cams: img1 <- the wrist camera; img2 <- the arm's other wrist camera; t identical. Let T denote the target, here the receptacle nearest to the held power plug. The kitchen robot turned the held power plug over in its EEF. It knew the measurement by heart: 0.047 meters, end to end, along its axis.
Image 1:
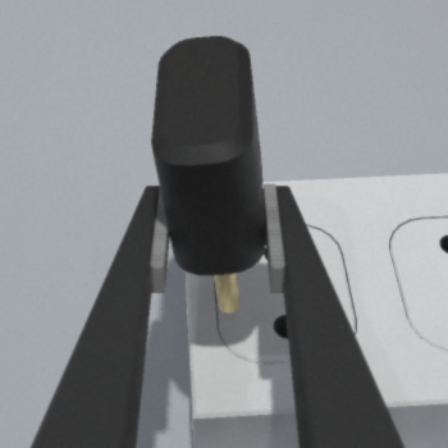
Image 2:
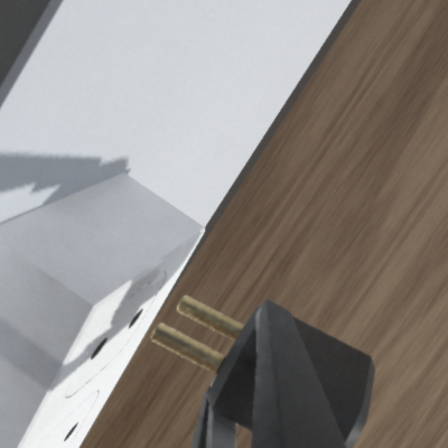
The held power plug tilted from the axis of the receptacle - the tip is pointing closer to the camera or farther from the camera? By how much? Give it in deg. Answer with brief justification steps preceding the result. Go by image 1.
Tip at (229, 269)
30 mm back along its center line: (212, 160)
If it were straight, that would be at (230, 167)
The difference has a component of 7.0 px farther from the camera
At about 3.86 px/mm, that's 7.0 / 3.86 = 1.8 mm
Its back end leans asin(1.8 / 30) = 3° that way, so its tip points closer to the camera
Answer: closer, 3°
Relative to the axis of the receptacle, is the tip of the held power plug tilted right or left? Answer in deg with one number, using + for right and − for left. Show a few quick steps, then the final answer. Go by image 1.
Tip at (229, 269)
30 mm back along its center line: (212, 160)
If it were straight, that would be at (230, 167)
The difference has a component of 18.5 px left
At about 5.39 px/mm, that's 18.5 / 5.39 = 3.4 mm
Its back end leans asin(3.4 / 30) = 7° that way, so its tip points right
Answer: 7
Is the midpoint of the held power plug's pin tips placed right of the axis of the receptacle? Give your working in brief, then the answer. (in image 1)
Tip at (229, 269), receptacle at (282, 288)
Gap along the axis ≈ 8.0 mm
Pushed straight in, it lands at (228, 293)
Its miss has a component of 53.2 px left
Scale that way ≈ 4.72 px/mm
Offset = 53.2 / 4.72 = 11.3 mm
Answer: no
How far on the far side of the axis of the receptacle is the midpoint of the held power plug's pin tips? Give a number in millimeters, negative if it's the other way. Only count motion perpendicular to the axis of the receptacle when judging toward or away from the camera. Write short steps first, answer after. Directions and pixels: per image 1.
Image 1: tip at (229, 269), receptacle at (282, 288)
Image 2: tip at (167, 315), receptacle at (118, 333)
Let g be the gap along the axis, d the offset away from image 1's camera, and s the offset to the right in image 1
s ≈ -11.3 mm
In image 1 it looks 2.9 mm out along the axis: 0.61 g + 0.8 d + 0.04 s = 2.9
In image 2 it looks 6.7 mm out along the axis: 0.98 g + 0.16 d + 0.07 s = 6.7
Solving: g = 7.9 mm, d = -1.9 mm
Answer: -1.9
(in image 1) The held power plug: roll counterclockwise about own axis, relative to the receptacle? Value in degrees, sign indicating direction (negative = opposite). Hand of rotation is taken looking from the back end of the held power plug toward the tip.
-4
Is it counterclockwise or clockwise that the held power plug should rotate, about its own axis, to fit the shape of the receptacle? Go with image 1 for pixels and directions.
counterclockwise
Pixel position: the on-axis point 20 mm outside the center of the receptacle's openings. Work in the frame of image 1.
(287, 226)
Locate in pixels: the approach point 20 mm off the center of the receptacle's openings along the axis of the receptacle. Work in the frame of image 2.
(189, 383)
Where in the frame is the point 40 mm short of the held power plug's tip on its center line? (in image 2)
(328, 399)
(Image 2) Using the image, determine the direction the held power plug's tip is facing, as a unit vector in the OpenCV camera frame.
[-0.89, -0.45, 0.07]
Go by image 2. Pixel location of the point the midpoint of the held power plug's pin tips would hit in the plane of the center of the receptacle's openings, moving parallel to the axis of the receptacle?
(138, 295)
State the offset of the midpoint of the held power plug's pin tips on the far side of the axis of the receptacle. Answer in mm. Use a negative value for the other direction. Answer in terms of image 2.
-6.2
